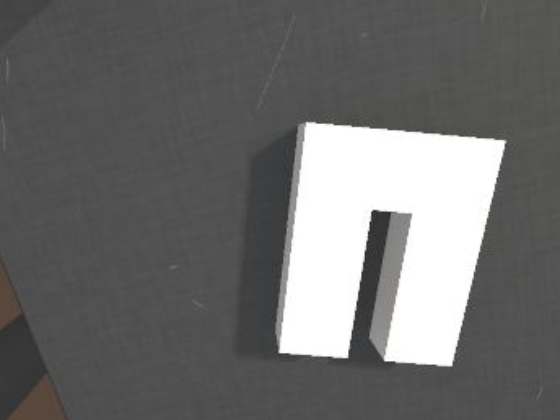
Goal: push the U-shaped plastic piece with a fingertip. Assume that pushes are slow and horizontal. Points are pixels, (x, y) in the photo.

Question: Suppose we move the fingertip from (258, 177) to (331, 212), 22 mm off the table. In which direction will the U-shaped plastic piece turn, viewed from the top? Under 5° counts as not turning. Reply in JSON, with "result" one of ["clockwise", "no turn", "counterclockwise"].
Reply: {"result": "no turn"}
